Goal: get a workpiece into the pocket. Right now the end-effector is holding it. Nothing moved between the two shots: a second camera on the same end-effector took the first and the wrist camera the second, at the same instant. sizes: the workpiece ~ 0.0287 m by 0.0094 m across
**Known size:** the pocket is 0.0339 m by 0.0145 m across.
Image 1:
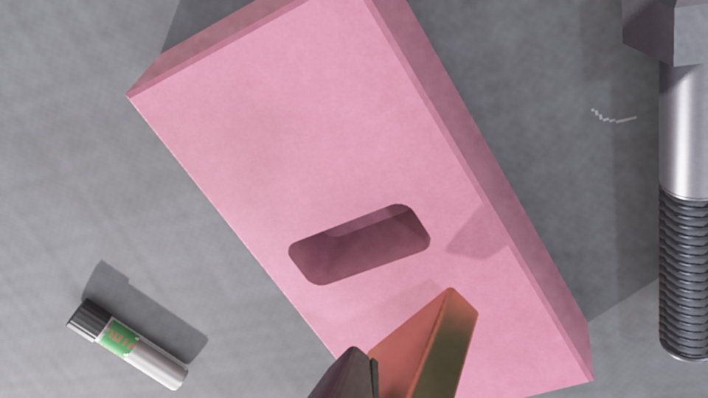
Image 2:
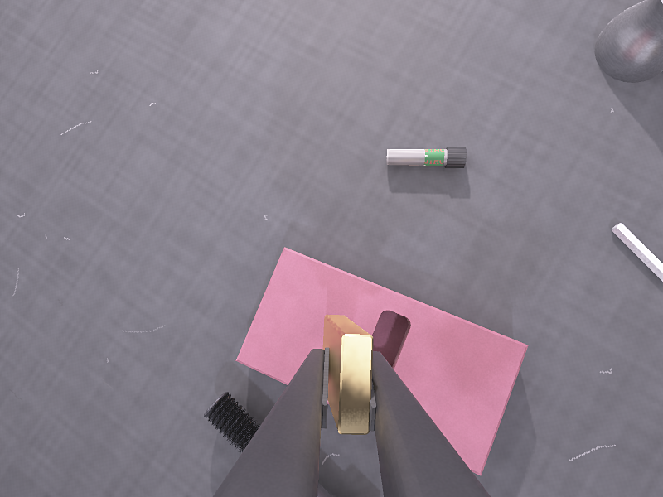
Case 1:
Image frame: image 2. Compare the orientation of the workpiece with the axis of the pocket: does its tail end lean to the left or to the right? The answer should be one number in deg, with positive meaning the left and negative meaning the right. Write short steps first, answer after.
Leading end at [333, 348]
50 mm back along its center line: [352, 378]
If it were straight, that would be at [314, 362]
The difference has a component of 37.7 px to the right
At about 3.24 px/mm, that's 37.7 / 3.24 = 11.6 mm
Its tail end leans asin(11.6 / 50) = 13° that way, so its leading end points to the left
Answer: -13

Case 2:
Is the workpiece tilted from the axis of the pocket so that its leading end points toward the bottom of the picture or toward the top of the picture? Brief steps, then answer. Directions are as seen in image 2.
Leading end at [333, 348]
50 mm back along its center line: [352, 378]
If it were straight, that would be at [314, 362]
The difference has a component of 16.5 px toward the bottom of the picture
At about 3.37 px/mm, that's 16.5 / 3.37 = 4.9 mm
Its tail end leans asin(4.9 / 50) = 6° that way, so its leading end points toward the top of the picture
Answer: Up

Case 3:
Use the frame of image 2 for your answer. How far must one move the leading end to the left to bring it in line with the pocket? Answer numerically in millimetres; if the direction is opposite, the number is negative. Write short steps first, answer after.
Leading end at [333, 348], pocket at [384, 348]
Gap along the axis ≈ 11.9 mm
Pushed straight in, it lands at [336, 346]
Its miss has a component of 47.6 px to the left
Scale that way ≈ 2.21 px/mm
Offset = 47.6 / 2.21 = 21.5 mm
Answer: -21.5

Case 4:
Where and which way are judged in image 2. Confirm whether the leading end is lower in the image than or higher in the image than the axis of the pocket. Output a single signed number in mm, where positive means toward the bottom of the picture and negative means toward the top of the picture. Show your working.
Leading end at [333, 348], pocket at [384, 348]
Gap along the axis ≈ 11.9 mm
Pushed straight in, it lands at [336, 346]
Its miss has a component of 2.2 px toward the top of the picture
Scale that way ≈ 2.26 px/mm
Offset = 2.2 / 2.26 = 1.0 mm
Answer: -1.0

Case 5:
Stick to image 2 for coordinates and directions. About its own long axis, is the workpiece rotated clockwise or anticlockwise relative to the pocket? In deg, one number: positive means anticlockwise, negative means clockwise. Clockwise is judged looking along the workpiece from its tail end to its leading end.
20

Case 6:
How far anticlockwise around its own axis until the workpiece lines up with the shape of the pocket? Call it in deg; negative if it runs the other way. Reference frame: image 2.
-20
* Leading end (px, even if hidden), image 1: [421, 333]
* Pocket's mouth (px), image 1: [357, 246]
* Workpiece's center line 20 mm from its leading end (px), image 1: [400, 385]
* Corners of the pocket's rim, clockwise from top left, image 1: [281, 247], [406, 198], [436, 246], [314, 289]
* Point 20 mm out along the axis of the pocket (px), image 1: [341, 306]
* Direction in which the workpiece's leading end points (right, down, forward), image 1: [0.29, -0.37, 0.88]
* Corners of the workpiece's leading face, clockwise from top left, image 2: [325, 315], [344, 316], [341, 381], [322, 380]
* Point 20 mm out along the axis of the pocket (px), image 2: [384, 353]
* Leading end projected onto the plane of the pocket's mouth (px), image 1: [426, 297]
